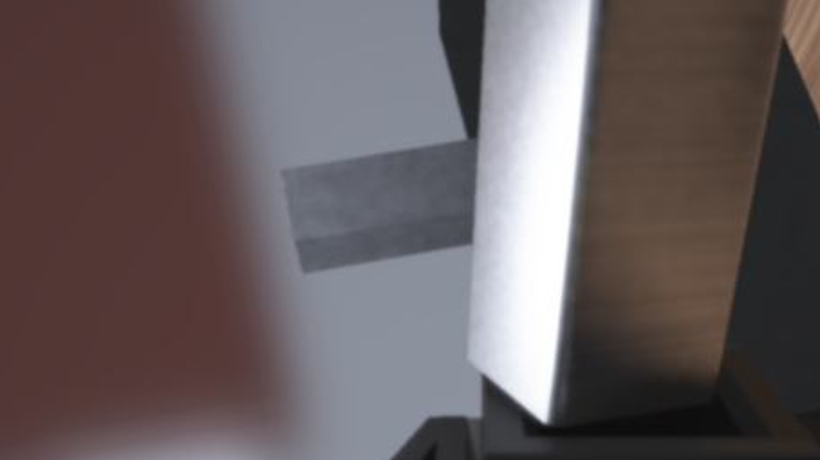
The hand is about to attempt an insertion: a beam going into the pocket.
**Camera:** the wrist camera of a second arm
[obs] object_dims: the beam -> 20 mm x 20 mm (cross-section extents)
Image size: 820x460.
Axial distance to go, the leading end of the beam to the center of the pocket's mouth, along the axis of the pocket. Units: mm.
1 mm
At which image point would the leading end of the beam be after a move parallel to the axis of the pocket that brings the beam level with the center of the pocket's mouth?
(585, 385)
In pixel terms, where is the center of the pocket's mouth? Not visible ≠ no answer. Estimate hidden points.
(631, 391)
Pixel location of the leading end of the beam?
(585, 377)
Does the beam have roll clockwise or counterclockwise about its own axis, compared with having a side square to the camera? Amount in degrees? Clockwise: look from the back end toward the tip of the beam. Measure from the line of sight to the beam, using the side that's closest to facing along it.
34° counterclockwise
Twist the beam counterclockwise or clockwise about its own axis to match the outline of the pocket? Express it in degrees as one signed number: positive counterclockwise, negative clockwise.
-26
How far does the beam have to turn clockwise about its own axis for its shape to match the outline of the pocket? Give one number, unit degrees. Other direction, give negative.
26
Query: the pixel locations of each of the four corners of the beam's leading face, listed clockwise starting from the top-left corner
(461, 355), (613, 336), (719, 401), (551, 428)
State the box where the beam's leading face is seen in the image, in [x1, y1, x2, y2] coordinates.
[461, 336, 719, 428]
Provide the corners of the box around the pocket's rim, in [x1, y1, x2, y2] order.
[529, 358, 752, 430]
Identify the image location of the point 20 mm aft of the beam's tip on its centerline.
(608, 186)
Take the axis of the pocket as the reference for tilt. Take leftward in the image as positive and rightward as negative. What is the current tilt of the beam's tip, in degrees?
3°
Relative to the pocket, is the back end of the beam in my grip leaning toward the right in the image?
Yes
